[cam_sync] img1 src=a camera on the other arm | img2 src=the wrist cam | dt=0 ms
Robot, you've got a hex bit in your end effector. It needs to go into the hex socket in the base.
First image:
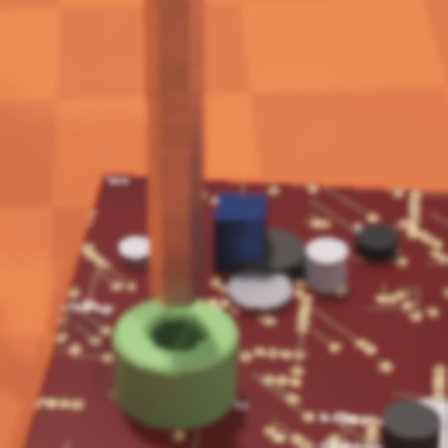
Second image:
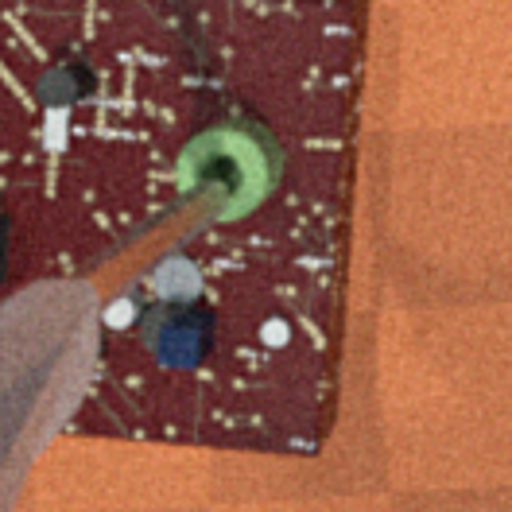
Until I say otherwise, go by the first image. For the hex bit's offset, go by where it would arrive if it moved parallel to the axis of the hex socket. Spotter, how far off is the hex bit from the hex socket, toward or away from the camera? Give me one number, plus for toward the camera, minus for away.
-2.1 mm
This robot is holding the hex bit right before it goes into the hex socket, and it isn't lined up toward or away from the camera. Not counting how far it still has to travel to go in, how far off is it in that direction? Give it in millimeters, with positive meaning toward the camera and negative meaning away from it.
-2.1 mm
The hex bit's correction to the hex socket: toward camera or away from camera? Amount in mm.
Toward camera, 2.1 mm.
